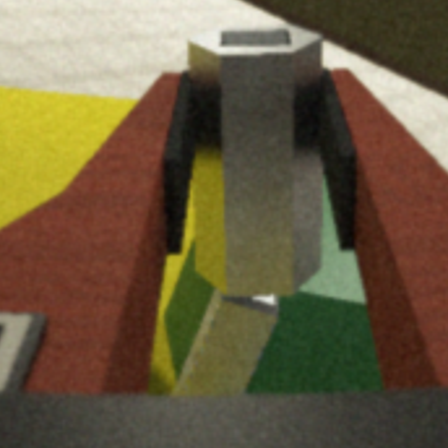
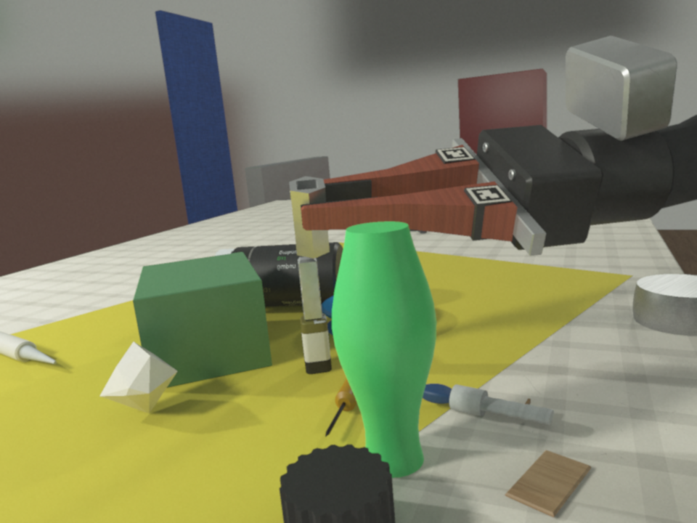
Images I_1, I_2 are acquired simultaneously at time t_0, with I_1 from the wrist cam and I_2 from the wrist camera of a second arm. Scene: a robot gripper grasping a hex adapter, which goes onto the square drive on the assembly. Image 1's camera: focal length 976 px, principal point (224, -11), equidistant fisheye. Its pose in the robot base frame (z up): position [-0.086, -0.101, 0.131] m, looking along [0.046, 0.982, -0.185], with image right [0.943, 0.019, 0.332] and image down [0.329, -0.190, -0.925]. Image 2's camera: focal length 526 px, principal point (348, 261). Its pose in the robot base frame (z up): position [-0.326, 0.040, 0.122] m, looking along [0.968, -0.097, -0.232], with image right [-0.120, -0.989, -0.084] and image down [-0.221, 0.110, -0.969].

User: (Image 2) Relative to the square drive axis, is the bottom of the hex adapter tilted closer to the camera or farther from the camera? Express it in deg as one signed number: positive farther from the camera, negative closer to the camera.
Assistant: 21

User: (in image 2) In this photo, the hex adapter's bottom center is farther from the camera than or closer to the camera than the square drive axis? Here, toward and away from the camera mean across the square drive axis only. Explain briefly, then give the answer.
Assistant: Image 2: bottom at (312, 248), square drive at (306, 257)
Image 1: bottom at (258, 271), square drive at (252, 287)
Let g be the gap along the axis, d the offset away from image 2's camera, and s the offset to the right in image 2
s ≈ 3.4 mm
In image 2 it looks 4.3 mm out along the axis: 0.98 g + 0.22 d = 4.3
In image 1 it looks -0.1 mm across the axis (right is positive): 0.99 d + 0.16 s = -0.1
Solving: g = 4.5 mm, d = -0.7 mm
So: Closer

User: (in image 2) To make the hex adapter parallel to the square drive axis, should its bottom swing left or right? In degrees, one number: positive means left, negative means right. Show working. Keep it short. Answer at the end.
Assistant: Bottom at (312, 248)
30 mm back along its center line: (307, 196)
If it were straight, that would be at (306, 190)
The difference has a component of 0.6 px right
At about 2.04 px/mm, that's 0.6 / 2.04 = 0.3 mm
Its top leans asin(0.3 / 30) = 1° that way, so its bottom points left
So: -1

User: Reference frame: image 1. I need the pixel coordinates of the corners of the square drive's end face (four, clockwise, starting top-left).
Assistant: (229, 268), (275, 282), (277, 306), (228, 291)

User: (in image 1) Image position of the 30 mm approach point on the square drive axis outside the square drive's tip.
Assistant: (322, 116)

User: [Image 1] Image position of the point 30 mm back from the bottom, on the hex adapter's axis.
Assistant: (256, 81)

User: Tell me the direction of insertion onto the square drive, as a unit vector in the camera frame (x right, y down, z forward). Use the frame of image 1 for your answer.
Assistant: [-0.33, 0.93, 0.19]

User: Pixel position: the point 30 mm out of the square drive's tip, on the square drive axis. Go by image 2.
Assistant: (300, 200)

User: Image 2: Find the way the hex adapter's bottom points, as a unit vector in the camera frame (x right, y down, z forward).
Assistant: [0.04, 0.83, 0.56]

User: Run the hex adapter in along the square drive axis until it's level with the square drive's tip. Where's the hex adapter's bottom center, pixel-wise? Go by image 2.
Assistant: (313, 257)

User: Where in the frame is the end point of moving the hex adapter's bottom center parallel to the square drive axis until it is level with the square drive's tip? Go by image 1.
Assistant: (248, 296)
